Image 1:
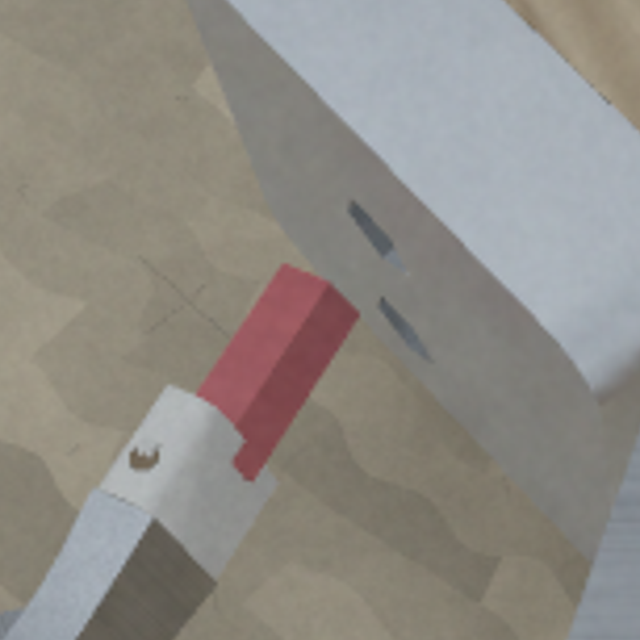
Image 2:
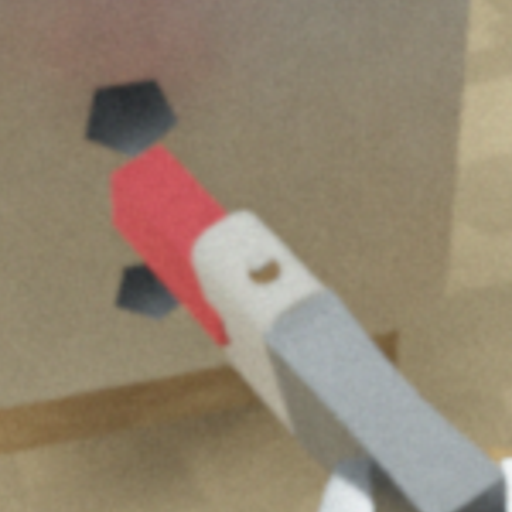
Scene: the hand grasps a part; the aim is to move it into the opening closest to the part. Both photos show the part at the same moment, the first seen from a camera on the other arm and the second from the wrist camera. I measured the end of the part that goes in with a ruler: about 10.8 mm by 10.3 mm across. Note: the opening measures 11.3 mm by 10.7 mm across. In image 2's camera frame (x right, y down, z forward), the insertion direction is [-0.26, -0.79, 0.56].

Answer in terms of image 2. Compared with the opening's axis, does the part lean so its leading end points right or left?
Left
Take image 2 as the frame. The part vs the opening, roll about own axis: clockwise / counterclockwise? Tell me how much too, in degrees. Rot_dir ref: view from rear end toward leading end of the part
Counterclockwise, 11°
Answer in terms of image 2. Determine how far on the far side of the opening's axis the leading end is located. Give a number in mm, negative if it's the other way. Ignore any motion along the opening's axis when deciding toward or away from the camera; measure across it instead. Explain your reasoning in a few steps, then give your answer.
Image 2: leading end at [145, 186], opening at [130, 117]
Image 1: leading end at [319, 290], opening at [375, 235]
Let g be the gap along the axis, d the offset away from image 2's camera, and s the offset to the right in image 2
s ≈ -0.4 mm
In image 2 it looks 7.6 mm out along the axis: 0.62 g + 0.78 d = 7.6
In image 1 it looks 9.1 mm out along the axis: 0.98 g + 0.16 d - 0.1 s = 9.1
Solving: g = 8.8 mm, d = 2.8 mm
Answer: 2.8
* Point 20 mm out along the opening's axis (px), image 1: [239, 341]
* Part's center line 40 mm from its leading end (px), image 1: [128, 582]
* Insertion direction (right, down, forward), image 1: [0.73, -0.62, 0.28]
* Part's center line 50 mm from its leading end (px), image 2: [403, 469]
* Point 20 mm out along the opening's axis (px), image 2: [162, 233]
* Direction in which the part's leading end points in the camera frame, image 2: [-0.57, -0.67, 0.47]
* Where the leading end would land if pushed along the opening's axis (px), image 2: [131, 137]
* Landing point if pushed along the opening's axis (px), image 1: [377, 245]
